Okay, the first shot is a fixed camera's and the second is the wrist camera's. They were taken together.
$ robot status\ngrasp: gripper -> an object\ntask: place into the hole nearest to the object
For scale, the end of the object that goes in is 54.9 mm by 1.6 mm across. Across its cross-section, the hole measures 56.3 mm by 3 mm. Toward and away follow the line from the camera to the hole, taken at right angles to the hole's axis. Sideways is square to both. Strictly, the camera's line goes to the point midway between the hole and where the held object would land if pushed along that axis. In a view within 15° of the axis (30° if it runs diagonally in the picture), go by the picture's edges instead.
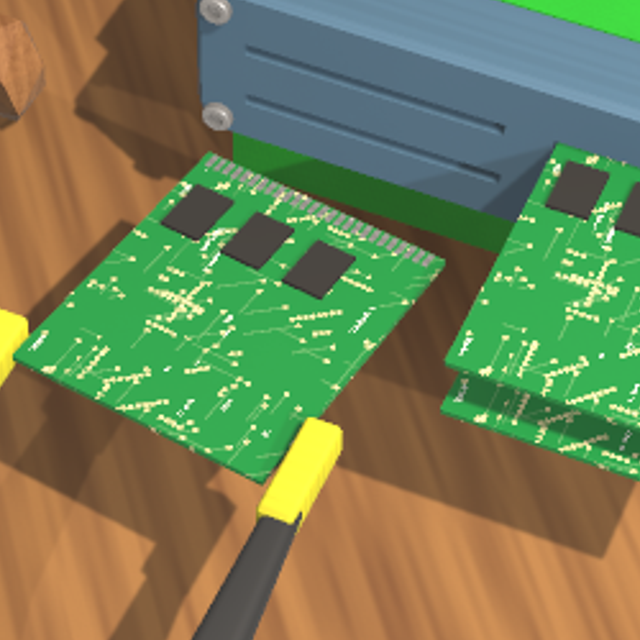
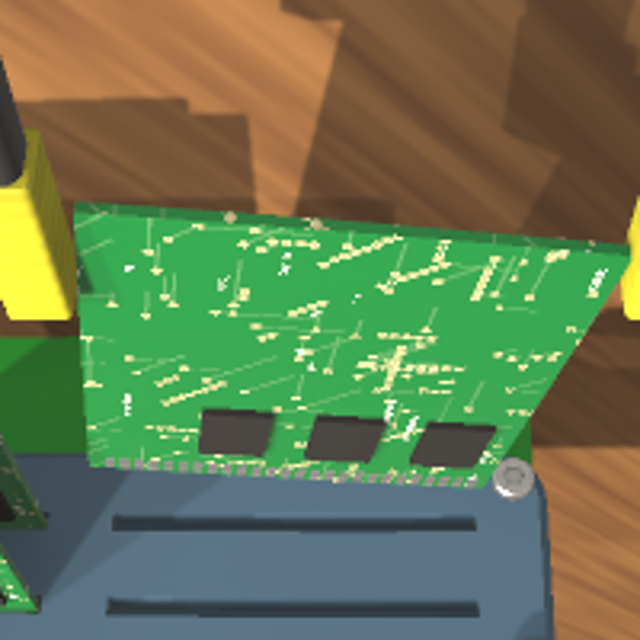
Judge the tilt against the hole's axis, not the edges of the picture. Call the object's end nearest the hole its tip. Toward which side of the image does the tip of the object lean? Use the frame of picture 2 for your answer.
Left

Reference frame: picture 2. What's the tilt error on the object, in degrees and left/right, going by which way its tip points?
8.0° left

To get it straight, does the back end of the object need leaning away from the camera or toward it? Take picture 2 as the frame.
Away from the camera

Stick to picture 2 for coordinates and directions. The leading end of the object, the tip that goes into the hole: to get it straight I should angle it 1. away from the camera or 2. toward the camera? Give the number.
2

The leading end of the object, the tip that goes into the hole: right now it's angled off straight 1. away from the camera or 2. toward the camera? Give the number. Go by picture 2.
1

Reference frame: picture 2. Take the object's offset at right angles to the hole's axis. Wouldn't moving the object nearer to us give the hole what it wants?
No

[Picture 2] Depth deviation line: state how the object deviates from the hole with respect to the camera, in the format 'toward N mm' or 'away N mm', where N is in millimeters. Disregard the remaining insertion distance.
toward 1.8 mm
